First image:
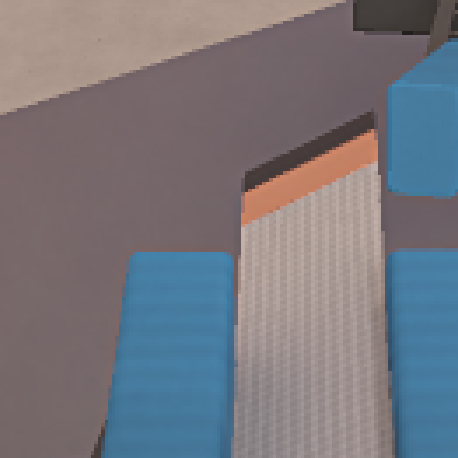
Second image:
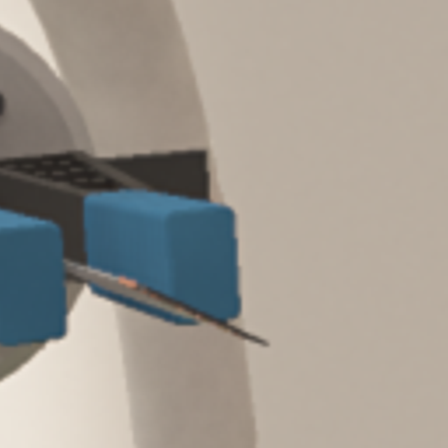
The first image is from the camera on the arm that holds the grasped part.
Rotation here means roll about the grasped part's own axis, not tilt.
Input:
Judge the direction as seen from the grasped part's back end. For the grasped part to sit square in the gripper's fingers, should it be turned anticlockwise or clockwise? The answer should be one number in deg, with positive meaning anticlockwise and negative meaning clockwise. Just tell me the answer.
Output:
-29.6

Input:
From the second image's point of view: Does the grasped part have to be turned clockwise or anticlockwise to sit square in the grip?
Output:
Anticlockwise
